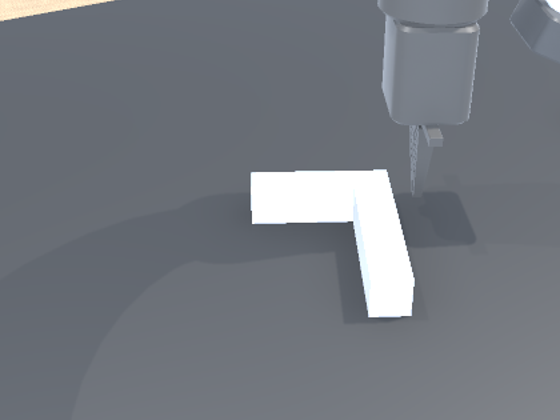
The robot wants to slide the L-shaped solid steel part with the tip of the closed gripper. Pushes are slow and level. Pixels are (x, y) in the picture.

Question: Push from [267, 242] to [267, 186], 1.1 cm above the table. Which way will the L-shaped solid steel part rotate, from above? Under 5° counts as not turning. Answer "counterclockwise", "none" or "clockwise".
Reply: clockwise
